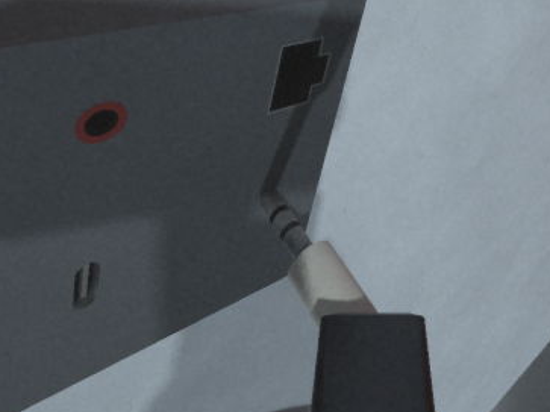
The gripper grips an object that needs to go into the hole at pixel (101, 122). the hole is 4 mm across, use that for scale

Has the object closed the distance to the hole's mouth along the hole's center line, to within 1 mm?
Yes

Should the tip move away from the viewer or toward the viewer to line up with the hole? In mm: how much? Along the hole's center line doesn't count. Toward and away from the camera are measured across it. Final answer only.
Toward, 34.6 mm

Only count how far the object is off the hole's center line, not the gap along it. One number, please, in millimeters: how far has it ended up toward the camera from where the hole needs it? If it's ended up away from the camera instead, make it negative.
-34.6 mm

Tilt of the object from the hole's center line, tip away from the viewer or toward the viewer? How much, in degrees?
0 deg

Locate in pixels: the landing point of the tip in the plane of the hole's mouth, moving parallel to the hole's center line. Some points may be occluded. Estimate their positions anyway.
(266, 194)

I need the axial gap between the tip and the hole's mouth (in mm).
0.2 mm

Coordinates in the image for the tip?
(267, 195)

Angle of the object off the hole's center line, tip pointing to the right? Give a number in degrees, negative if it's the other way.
0

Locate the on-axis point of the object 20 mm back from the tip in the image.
(331, 294)

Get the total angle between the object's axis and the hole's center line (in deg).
0 deg
